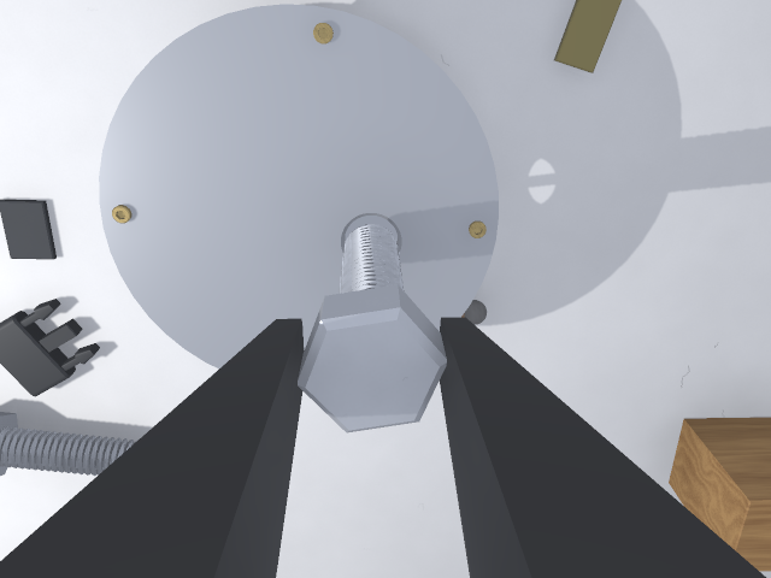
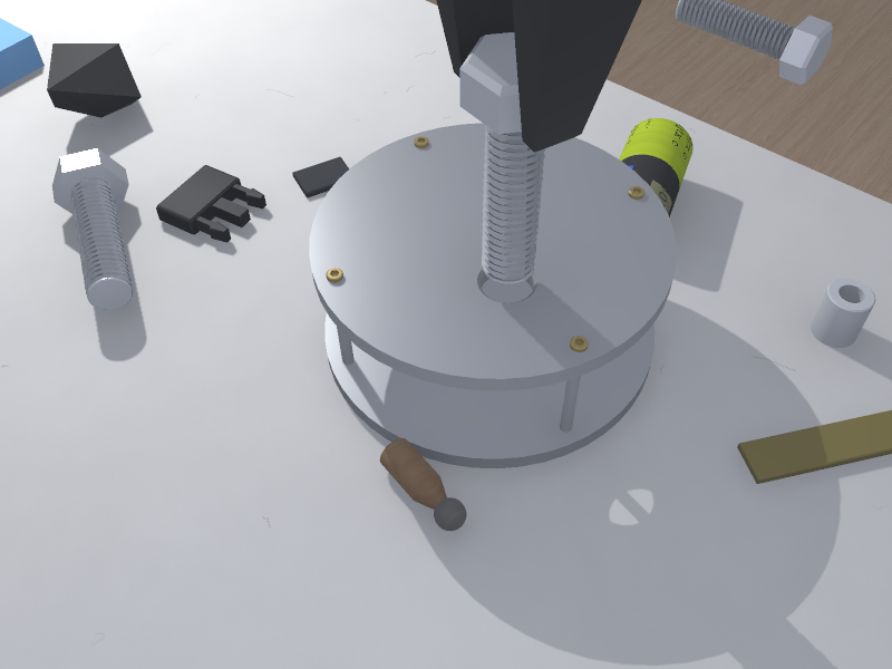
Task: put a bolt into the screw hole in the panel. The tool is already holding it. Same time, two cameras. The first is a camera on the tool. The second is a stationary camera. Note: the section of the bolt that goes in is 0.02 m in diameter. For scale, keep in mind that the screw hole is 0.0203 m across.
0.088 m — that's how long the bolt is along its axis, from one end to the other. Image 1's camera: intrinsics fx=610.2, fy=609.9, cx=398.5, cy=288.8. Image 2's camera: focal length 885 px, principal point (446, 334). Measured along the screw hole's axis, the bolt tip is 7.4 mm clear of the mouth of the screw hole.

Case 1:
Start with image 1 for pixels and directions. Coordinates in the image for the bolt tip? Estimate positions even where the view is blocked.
(371, 249)

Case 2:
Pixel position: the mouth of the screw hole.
(371, 242)

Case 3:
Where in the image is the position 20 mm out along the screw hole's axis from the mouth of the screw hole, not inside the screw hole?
(371, 261)

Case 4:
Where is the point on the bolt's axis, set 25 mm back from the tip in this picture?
(371, 274)

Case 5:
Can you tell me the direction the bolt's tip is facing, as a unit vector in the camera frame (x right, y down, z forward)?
[-0.04, -0.40, 0.92]

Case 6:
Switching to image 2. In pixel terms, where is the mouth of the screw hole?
(507, 280)

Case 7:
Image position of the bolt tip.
(508, 267)

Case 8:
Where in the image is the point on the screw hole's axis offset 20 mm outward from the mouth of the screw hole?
(509, 242)

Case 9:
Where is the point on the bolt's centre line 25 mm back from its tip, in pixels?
(510, 216)

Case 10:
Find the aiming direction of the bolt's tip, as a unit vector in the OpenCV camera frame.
[0.01, 0.65, 0.76]

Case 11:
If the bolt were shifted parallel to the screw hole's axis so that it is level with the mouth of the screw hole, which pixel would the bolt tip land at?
(507, 280)

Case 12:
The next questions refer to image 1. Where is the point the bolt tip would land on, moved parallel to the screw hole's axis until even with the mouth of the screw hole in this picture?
(371, 242)

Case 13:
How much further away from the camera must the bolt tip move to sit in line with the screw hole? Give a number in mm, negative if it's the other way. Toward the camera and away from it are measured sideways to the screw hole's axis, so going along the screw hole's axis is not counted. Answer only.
0
